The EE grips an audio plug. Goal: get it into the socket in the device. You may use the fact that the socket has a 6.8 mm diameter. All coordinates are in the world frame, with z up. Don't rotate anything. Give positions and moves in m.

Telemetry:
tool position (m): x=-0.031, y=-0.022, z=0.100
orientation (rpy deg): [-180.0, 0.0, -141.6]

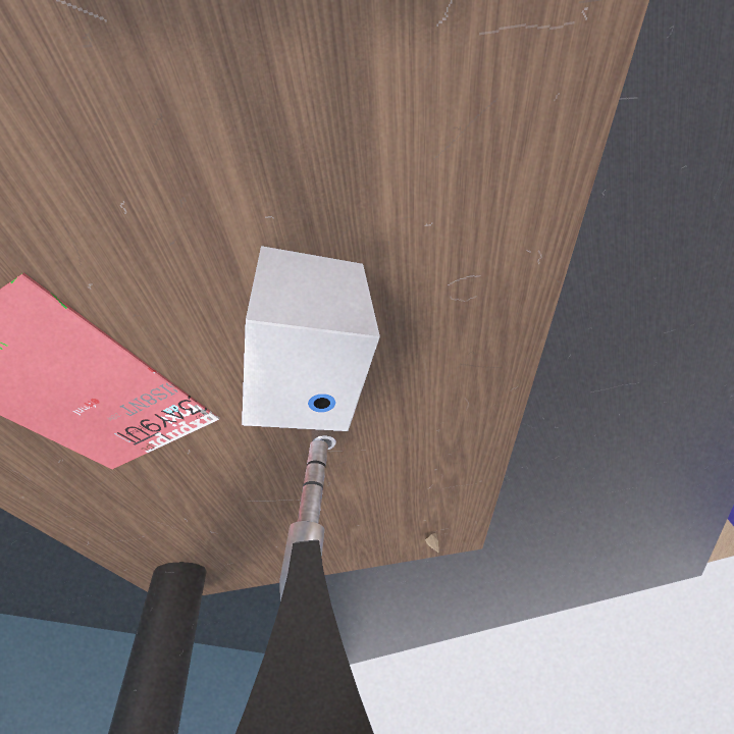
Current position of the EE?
x=-0.031, y=-0.022, z=0.100
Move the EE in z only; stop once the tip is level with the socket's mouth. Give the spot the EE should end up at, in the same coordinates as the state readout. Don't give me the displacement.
x=-0.031, y=-0.022, z=0.078
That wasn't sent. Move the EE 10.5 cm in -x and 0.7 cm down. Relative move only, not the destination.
x=-0.105, y=0.000, z=-0.007
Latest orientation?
[-180.0, 0.0, -141.6]
